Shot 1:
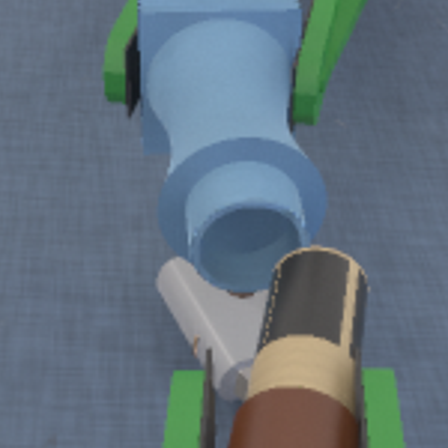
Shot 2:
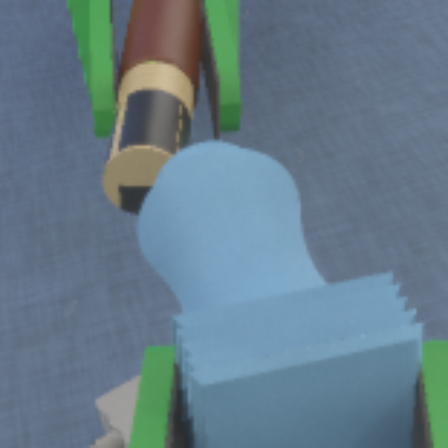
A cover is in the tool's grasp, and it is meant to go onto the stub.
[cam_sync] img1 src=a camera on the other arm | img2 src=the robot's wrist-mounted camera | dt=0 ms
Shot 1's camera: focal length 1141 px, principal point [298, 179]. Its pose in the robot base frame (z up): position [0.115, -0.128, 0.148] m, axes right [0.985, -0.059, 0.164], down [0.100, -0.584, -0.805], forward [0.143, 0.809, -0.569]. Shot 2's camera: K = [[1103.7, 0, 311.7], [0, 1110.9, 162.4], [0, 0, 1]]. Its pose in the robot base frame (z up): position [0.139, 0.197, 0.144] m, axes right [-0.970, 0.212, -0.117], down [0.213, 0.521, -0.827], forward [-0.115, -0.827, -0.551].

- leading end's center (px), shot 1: [250, 248]
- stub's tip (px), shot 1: [319, 286]
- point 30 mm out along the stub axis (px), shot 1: [334, 187]
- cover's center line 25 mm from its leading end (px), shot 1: [234, 164]
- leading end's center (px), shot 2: [206, 187]
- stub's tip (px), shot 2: [144, 182]
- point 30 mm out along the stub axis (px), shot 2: [129, 284]
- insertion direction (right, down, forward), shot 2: [-0.04, -0.57, 0.82]
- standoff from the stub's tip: 5.3 mm
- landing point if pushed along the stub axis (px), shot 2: [207, 171]
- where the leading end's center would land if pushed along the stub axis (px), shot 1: [245, 267]

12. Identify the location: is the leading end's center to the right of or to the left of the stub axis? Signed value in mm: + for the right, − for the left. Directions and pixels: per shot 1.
-12.7

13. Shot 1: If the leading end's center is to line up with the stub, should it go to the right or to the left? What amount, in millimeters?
12.7 mm right

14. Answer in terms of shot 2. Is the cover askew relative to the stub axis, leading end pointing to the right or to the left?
left

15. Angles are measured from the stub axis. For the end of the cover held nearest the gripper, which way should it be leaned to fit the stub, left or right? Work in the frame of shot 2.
left
